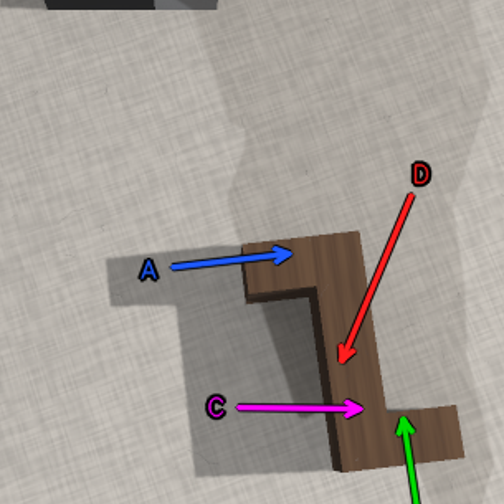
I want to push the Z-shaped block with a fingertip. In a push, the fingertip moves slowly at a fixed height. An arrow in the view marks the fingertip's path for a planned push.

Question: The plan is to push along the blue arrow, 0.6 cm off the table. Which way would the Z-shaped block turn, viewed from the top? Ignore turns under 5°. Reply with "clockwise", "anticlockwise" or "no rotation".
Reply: clockwise

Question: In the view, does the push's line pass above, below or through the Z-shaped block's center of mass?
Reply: Above it

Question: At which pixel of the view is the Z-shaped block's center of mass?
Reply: [345, 352]

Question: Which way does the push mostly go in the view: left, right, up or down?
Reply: right

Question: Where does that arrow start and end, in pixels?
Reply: From [173, 267] to [288, 253]
